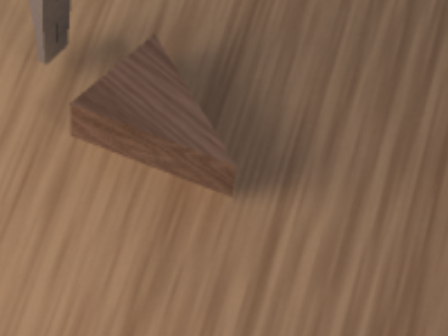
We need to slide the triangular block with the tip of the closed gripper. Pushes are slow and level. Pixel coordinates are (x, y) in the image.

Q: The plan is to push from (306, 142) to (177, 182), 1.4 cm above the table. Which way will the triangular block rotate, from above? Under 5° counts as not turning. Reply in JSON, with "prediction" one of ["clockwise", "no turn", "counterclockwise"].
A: {"prediction": "clockwise"}
